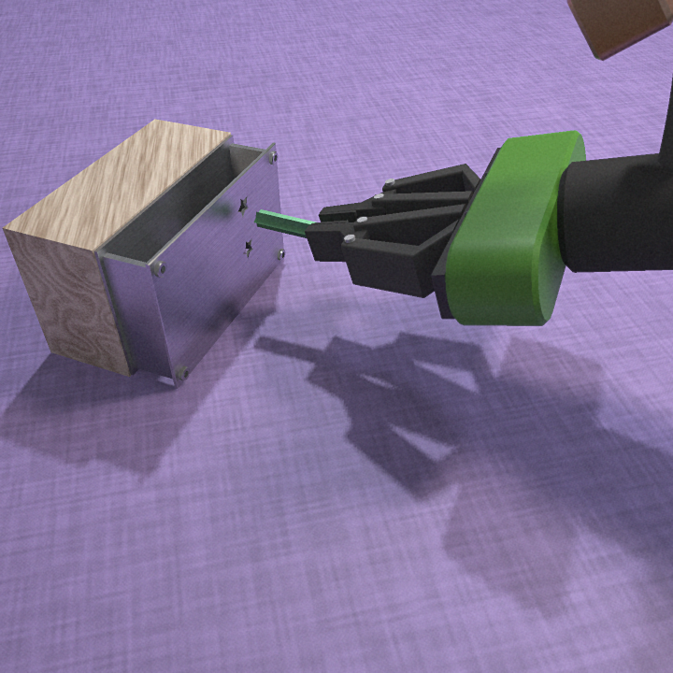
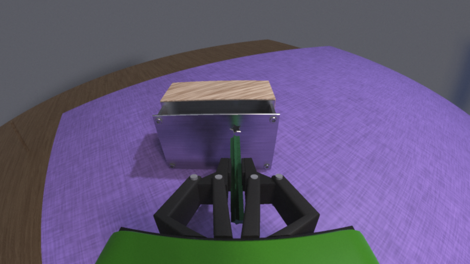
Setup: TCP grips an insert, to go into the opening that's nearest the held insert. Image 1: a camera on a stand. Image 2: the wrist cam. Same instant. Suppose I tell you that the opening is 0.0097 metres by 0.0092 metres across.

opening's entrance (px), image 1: (243, 206)
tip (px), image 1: (257, 217)
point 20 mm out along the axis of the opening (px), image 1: (280, 214)
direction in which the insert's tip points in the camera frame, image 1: [-0.93, -0.26, 0.26]
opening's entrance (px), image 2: (235, 128)
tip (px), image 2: (235, 138)
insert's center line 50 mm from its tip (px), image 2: (237, 185)
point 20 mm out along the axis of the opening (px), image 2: (235, 143)
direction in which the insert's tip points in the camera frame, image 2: [-0.02, -0.64, 0.77]
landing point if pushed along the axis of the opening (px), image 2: (235, 132)
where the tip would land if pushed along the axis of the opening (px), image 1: (244, 214)
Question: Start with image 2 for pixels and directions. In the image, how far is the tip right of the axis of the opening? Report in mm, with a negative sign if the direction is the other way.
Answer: -0.3
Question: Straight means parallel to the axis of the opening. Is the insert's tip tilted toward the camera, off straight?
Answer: Yes.
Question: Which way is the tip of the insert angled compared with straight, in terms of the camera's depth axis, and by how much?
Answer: Toward the camera, 2°
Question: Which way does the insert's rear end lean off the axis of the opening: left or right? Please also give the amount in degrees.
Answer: right, 1°
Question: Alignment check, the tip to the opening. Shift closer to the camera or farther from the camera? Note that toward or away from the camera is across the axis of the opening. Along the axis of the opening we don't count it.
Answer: closer
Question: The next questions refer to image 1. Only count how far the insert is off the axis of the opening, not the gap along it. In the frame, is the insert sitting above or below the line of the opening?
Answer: Below
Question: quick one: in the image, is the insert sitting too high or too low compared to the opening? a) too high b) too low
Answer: b
